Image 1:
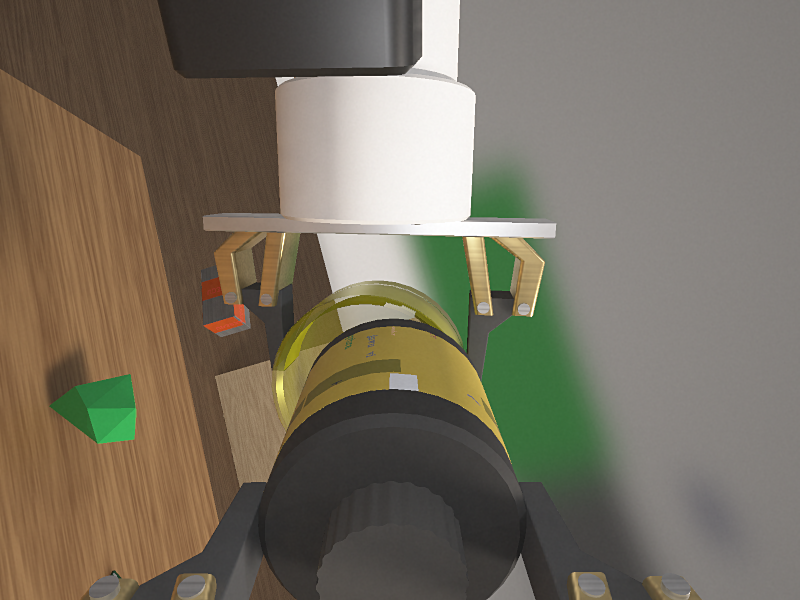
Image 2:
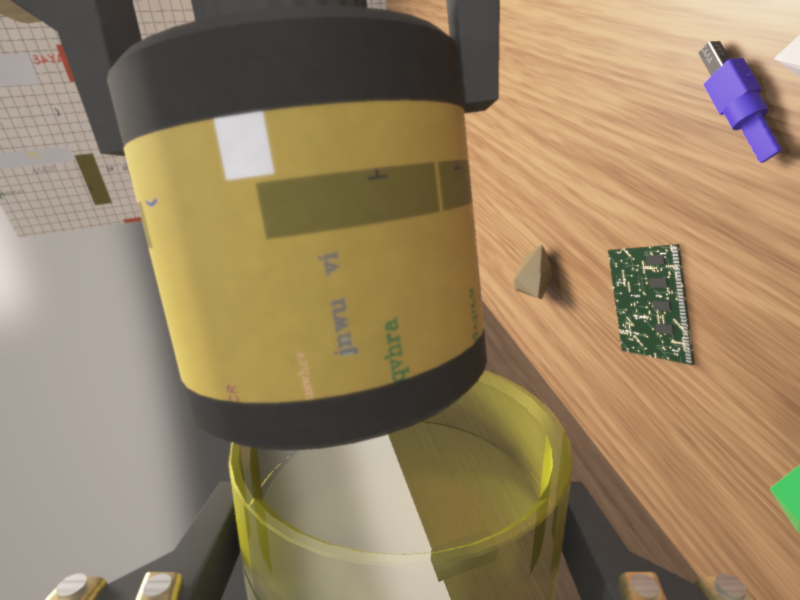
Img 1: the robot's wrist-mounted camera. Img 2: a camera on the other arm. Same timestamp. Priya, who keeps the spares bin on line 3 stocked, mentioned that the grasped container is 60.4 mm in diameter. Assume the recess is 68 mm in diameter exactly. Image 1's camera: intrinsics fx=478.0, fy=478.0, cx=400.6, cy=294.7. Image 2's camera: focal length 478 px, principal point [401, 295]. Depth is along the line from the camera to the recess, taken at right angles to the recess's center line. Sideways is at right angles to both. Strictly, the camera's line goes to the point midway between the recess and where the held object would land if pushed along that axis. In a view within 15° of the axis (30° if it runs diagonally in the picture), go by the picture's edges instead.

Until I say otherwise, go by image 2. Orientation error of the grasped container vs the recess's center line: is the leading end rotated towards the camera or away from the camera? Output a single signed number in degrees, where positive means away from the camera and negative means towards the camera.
-6
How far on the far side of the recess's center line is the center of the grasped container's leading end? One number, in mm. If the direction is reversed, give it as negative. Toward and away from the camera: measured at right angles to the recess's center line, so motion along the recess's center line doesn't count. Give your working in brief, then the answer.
Image 2: leading end at [344, 376], recess at [401, 426]
Image 1: leading end at [393, 398], recess at [367, 392]
Let g be the gap along the axis, d the offset away from image 2's camera, and s the offset to the right in image 2
s ≈ -12.4 mm
In image 2 it looks 10.2 mm out along the axis: 0.83 g + 0.55 d + 0.04 s = 10.2
In image 1 it looks -1.7 mm out along the axis: 0.43 g + 0.81 d + 0.4 s = -1.7
Solving: g = 15.8 mm, d = -4.3 mm
Answer: -4.3
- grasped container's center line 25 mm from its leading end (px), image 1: [393, 441]
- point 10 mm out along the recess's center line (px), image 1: [362, 403]
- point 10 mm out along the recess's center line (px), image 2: [401, 388]
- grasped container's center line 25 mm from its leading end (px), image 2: [324, 261]
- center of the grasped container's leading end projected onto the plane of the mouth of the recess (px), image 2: [346, 439]
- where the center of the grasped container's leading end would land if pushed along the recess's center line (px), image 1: [398, 381]
